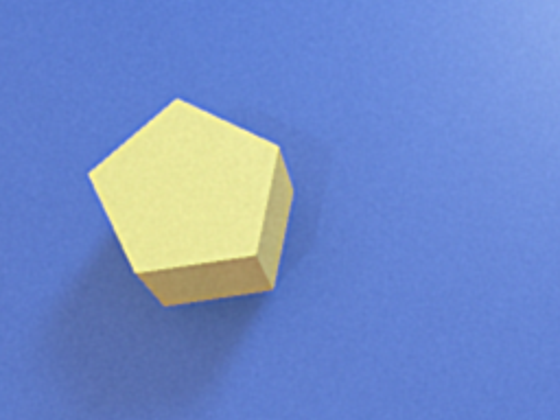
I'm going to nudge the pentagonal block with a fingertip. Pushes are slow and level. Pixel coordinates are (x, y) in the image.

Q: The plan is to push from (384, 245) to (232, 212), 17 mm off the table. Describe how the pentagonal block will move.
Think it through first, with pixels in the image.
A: In the image, it goes mostly left.
The center of mass is at (199, 209). Projected to the push's height, it's at (195, 201).
The push's line passes through the center of mass.
Pushing left, through the center of mass, slides it with almost no turn.
Answer: It slides along with almost no turn.
